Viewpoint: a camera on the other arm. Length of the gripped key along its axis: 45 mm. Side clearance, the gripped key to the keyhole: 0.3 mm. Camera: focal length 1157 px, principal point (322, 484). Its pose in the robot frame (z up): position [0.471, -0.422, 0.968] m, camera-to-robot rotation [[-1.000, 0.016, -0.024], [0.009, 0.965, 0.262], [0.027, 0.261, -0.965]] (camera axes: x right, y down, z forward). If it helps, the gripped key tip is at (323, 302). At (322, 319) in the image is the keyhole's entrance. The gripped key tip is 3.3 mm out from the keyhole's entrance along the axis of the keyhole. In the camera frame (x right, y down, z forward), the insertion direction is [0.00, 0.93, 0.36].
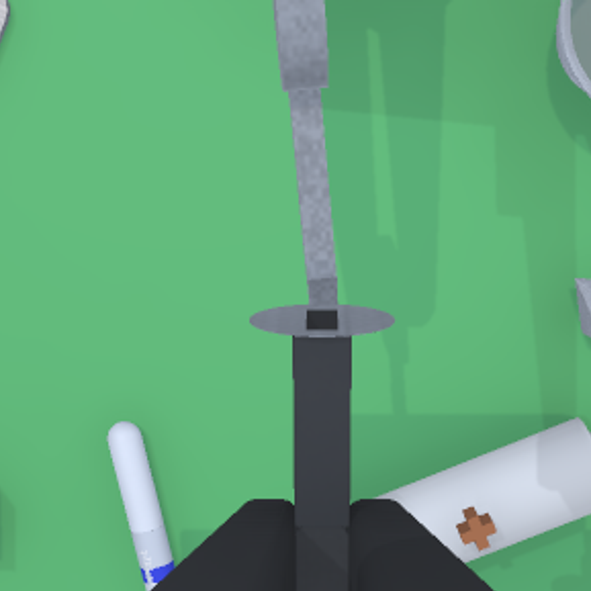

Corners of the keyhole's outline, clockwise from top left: (306, 309), (337, 309), (338, 330), (305, 330)
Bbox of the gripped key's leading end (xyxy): [309, 298, 338, 307]
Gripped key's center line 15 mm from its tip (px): (307, 132)
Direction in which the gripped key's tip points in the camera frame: [0.09, 0.93, 0.35]
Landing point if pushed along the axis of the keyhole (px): (323, 338)
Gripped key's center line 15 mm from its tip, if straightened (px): (323, 131)
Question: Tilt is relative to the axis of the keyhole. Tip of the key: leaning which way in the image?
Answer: Right
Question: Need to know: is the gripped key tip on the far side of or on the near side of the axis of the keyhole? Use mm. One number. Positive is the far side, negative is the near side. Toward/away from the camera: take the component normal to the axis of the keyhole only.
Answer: -8
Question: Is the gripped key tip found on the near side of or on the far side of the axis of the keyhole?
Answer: Near side
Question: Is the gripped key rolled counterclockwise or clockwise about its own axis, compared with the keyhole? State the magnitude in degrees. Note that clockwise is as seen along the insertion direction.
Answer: Counterclockwise, 3°
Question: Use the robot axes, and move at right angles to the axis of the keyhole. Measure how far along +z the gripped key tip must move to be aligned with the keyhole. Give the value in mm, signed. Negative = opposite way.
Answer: -8
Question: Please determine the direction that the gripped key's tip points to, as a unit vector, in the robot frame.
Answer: [-0.09, 0.99, -0.09]
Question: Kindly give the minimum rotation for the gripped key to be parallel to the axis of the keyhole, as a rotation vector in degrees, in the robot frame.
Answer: [-1, -1, -5]
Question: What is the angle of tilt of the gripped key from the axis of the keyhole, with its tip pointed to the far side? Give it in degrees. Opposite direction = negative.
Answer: 0
